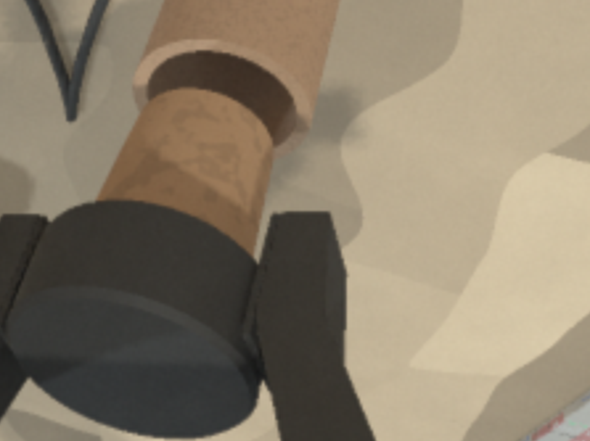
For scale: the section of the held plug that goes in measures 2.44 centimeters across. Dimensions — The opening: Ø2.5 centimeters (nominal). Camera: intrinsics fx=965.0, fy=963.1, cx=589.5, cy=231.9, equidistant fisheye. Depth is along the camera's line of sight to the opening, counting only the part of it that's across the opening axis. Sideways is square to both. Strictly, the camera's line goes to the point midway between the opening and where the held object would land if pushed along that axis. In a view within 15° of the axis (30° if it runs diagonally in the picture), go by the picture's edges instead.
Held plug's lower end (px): (204, 144)
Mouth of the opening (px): (221, 106)
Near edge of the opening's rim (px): (236, 55)
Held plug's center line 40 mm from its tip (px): (131, 363)
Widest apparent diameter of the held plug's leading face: 142 px
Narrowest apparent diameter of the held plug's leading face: 99 px
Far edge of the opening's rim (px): (207, 151)
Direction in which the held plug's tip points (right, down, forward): [-0.02, -0.75, 0.66]
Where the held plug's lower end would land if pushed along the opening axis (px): (216, 103)
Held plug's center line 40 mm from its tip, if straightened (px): (143, 382)
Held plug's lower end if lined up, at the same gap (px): (209, 146)
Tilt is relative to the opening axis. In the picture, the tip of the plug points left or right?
right
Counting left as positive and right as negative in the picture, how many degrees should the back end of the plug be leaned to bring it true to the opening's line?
-3°
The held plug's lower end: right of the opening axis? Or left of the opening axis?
Left
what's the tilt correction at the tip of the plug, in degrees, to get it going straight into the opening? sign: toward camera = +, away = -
+6°
